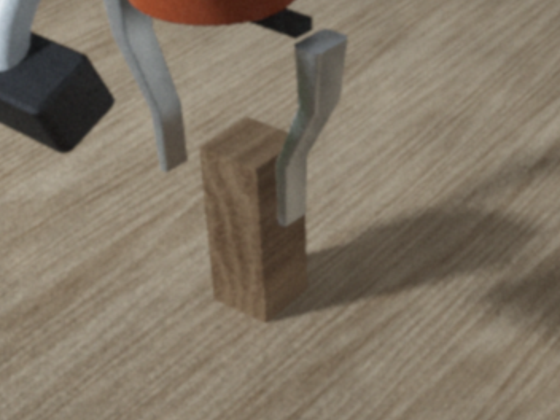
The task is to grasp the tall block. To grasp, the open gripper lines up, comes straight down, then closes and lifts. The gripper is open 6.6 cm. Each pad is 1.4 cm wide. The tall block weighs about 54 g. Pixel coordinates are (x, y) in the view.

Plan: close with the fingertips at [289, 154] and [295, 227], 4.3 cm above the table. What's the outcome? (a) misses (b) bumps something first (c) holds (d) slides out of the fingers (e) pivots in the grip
b
